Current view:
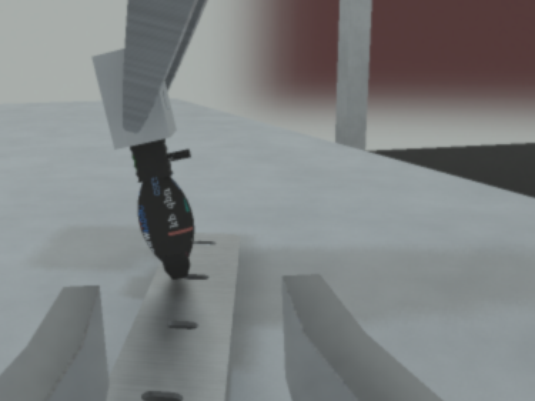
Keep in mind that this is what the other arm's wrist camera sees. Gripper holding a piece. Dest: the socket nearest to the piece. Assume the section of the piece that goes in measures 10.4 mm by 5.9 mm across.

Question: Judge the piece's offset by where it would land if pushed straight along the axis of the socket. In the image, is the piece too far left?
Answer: Yes

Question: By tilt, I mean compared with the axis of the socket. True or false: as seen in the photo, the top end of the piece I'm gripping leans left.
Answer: True

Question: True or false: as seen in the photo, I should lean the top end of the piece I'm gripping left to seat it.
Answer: False

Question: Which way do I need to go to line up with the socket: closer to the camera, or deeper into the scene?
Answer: Deeper into the scene.

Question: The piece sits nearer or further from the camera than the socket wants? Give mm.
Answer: Nearer, 3 mm.
